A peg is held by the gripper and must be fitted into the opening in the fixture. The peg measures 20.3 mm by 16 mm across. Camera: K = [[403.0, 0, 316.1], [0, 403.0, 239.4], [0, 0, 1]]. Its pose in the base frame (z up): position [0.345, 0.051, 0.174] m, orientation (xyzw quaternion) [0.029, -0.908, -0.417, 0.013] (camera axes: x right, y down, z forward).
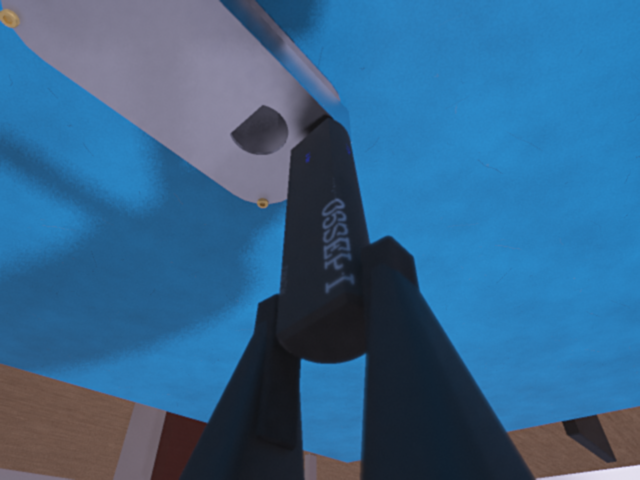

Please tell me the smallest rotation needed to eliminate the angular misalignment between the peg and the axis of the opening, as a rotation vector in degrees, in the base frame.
[-11, 0, 0]
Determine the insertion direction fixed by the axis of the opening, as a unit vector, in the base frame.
[0.00, 0.00, -1.00]
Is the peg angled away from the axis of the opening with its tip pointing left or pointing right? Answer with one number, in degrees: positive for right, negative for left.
0.3
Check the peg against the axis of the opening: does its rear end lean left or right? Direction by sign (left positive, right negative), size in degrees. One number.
0.3
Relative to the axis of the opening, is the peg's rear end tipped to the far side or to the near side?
near side
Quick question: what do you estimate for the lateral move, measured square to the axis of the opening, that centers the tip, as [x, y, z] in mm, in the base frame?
[21.3, -0.1, 0.0]
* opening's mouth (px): (258, 131)
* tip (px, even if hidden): (320, 144)
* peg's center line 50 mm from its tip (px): (325, 234)
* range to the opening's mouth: 14.5 cm
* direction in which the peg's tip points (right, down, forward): [-0.02, -0.62, 0.79]
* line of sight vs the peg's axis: 25.0°
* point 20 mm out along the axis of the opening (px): (252, 168)
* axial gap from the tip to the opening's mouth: 0.0058 m
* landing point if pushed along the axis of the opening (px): (320, 134)
